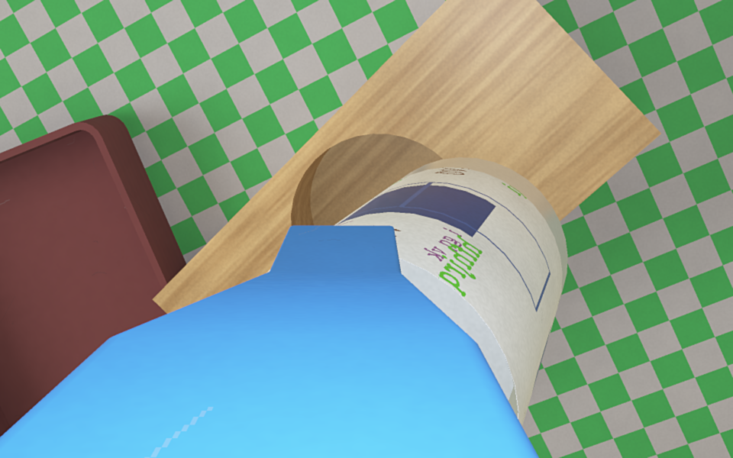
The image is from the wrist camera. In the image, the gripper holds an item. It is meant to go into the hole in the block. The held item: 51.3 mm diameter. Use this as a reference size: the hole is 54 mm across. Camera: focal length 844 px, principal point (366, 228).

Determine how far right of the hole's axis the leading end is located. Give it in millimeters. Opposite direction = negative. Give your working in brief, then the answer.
Leading end at (466, 254), hole at (380, 225)
Gap along the axis ≈ 26.3 mm
Pushed straight in, it lands at (470, 228)
Its miss has a component of 86.1 px right
Scale that way ≈ 3.45 px/mm
Offset = 86.1 / 3.45 = 25.0 mm
Answer: 25.0
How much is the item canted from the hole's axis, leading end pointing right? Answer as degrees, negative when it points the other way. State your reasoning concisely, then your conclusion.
Leading end at (466, 254)
30 mm back along its center line: (440, 290)
If it were straight, that would be at (460, 292)
The difference has a component of 19.5 px left
At about 4.47 px/mm, that's 19.5 / 4.47 = 4.4 mm
Its tail end leans asin(4.4 / 30) = 8° that way, so its leading end points right
Answer: 8
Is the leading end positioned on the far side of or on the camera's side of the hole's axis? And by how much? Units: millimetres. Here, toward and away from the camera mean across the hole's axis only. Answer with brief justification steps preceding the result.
Leading end at (466, 254), hole at (380, 225)
Gap along the axis ≈ 26.3 mm
Pushed straight in, it lands at (470, 228)
Its miss has a component of 27.7 px towards the camera
Scale that way ≈ 3.31 px/mm
Offset = 27.7 / 3.31 = 8.4 mm
Answer: 8.4 mm to the camera's side
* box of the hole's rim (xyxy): [291, 134, 472, 311]
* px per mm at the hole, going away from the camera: 3.3
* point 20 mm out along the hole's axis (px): (369, 243)
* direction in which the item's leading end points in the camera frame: [0.31, -0.24, 0.92]
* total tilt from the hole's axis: 9°
